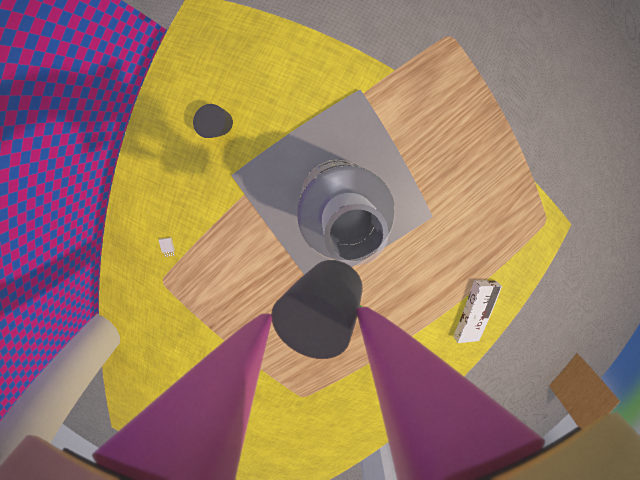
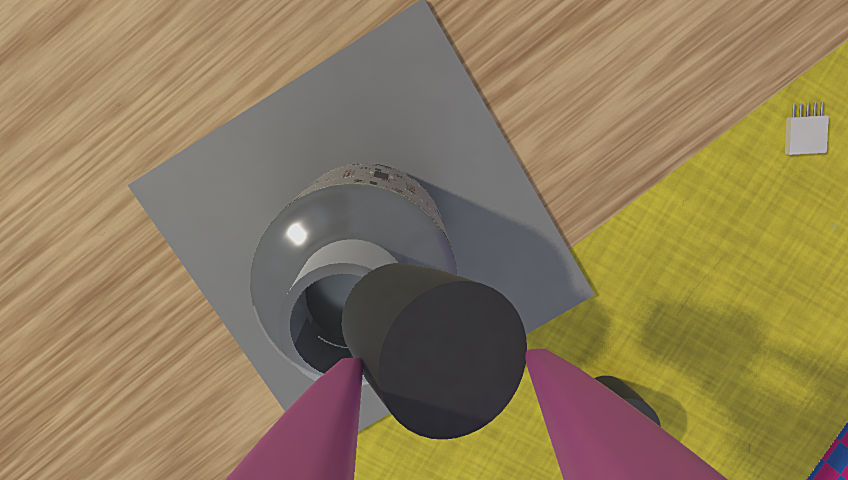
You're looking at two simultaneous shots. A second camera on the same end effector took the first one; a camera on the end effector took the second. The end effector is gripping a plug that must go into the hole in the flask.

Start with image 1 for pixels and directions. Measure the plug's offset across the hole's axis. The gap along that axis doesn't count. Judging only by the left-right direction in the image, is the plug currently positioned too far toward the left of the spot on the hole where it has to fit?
Yes
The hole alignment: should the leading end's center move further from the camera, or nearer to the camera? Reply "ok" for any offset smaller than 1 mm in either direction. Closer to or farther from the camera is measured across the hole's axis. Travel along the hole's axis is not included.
Nearer
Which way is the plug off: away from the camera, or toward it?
away
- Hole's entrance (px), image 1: (356, 236)
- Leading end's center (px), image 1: (335, 285)
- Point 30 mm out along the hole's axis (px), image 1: (365, 255)
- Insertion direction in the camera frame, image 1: [0.00, -0.34, 0.94]
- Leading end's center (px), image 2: (395, 317)
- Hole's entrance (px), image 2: (344, 326)
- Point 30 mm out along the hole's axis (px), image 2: (335, 360)
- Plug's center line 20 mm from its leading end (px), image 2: (425, 339)
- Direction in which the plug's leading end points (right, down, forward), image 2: [-0.38, -0.16, 0.91]
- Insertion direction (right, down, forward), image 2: [-0.02, -0.20, 0.98]
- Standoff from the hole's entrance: 36 mm
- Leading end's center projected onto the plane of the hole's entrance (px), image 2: (396, 283)
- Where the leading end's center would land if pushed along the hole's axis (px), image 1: (330, 257)
